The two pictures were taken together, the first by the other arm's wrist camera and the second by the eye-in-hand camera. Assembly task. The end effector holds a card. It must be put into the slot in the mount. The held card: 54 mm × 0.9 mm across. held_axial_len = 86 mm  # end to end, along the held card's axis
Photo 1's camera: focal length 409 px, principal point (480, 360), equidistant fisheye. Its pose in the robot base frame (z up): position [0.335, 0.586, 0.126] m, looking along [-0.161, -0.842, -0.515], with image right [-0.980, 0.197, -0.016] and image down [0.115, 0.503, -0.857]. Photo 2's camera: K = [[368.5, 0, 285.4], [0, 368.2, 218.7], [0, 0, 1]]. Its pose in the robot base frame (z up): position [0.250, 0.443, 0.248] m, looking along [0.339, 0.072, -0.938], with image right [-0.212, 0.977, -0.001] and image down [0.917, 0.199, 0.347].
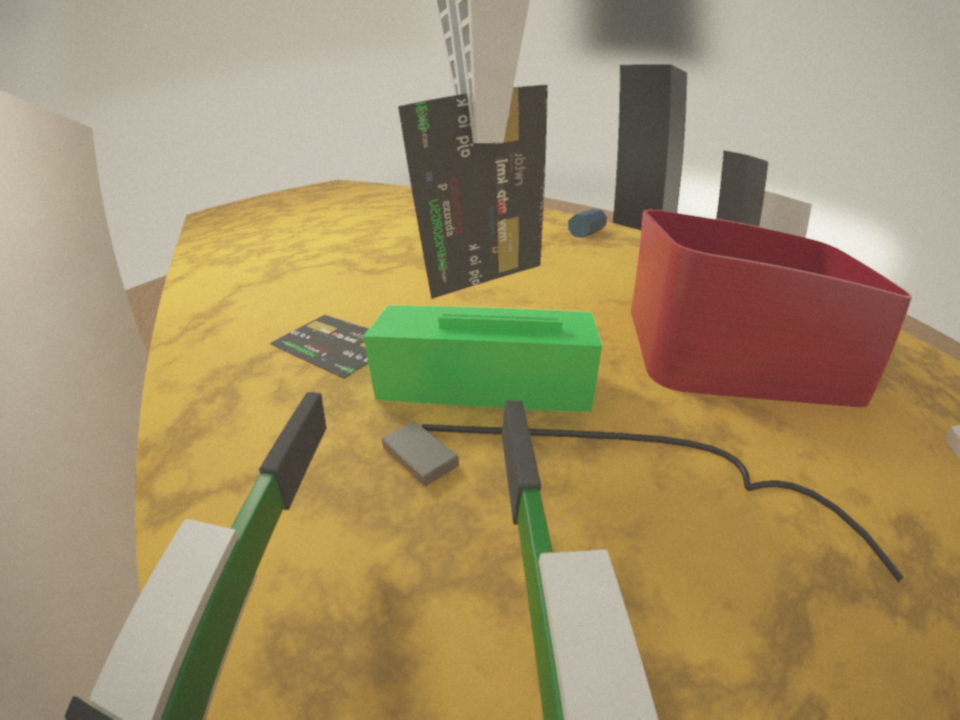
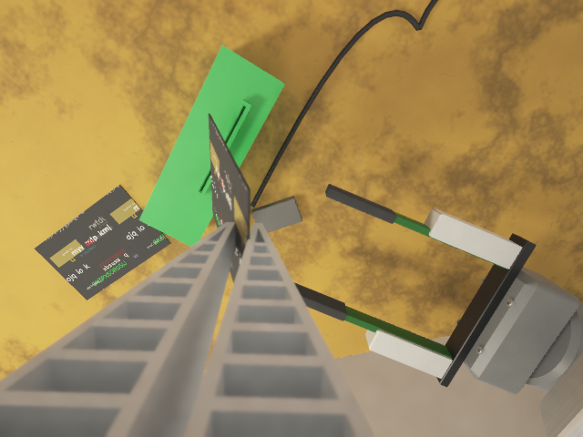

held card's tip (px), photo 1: (487, 281)
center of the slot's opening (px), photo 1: (500, 317)
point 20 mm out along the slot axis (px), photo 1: (500, 276)
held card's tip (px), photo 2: (211, 166)
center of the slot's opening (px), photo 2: (221, 150)
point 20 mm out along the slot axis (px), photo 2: (215, 157)
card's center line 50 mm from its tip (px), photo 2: (228, 212)
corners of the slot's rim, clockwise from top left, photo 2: (242, 107), (245, 108), (202, 190), (200, 189)
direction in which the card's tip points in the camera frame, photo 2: [-0.30, -0.49, 0.82]
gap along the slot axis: 18 mm
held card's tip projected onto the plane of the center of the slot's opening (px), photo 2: (217, 159)
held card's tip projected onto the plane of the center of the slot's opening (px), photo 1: (487, 316)

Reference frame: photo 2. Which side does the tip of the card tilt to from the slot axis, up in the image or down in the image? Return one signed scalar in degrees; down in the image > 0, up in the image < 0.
-10

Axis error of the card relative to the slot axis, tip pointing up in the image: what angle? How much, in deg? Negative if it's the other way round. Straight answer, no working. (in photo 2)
10

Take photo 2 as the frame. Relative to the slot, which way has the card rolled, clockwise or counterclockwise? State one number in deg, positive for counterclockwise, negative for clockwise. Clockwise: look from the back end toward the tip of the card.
28

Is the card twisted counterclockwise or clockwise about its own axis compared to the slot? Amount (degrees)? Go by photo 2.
counterclockwise, 28°

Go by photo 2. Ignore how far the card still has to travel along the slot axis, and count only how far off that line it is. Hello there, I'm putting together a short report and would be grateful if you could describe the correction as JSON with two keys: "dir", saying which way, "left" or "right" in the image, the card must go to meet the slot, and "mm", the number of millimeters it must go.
{"dir": "right", "mm": 3}

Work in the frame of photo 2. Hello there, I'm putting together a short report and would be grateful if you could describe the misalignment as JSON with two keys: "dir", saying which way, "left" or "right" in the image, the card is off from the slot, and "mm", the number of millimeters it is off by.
{"dir": "left", "mm": 3}

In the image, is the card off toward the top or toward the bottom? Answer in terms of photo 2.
Bottom

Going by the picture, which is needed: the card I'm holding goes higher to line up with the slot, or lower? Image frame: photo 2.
higher
